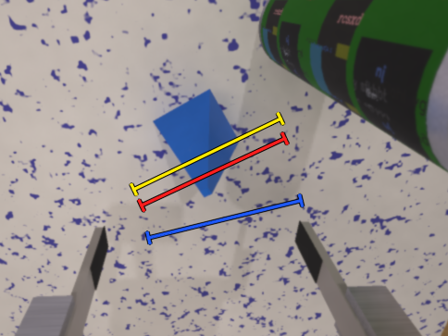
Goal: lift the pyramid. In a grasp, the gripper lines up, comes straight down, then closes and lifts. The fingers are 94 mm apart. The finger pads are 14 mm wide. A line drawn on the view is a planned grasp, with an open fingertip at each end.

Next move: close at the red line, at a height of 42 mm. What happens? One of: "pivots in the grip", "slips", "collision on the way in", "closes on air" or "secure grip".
secure grip
